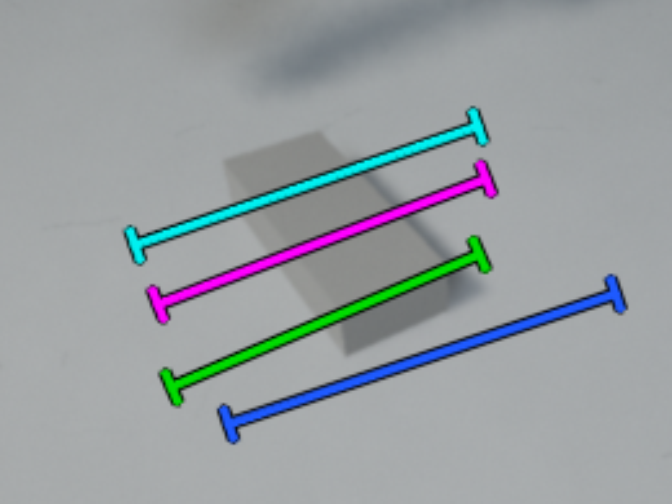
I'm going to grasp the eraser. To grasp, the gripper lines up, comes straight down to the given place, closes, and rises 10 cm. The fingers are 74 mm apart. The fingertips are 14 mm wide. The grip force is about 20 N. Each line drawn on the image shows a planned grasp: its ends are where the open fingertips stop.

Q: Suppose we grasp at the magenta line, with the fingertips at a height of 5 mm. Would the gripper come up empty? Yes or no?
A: No
